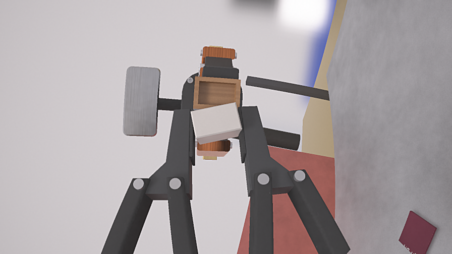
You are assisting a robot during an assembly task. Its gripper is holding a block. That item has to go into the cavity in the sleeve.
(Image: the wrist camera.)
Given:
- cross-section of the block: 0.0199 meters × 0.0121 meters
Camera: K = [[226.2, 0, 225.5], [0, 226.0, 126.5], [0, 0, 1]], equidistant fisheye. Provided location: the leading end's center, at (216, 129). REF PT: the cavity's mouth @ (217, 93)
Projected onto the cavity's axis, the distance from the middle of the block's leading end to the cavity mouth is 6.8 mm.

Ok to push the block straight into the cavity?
Not yet. Tilt the block's back end 6° right and 13° down in the image, pivoting on its leading end. Turn it 14° clockwise, as seen from its back end. Move the block 0.11 cm right and 1.95 cm up in the image. Then guide it straight in.
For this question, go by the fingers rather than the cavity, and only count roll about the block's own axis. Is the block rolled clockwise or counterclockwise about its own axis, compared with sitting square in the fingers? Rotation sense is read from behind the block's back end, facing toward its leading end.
counterclockwise
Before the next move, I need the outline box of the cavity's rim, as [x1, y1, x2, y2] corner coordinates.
[197, 80, 236, 106]
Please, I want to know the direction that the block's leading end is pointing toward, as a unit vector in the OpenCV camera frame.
[-0.03, 0.19, 0.98]
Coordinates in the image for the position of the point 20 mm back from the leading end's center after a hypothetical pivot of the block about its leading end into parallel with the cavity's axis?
(220, 131)
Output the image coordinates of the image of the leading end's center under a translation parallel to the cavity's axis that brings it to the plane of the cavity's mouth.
(215, 128)
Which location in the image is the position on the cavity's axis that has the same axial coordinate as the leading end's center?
(218, 92)
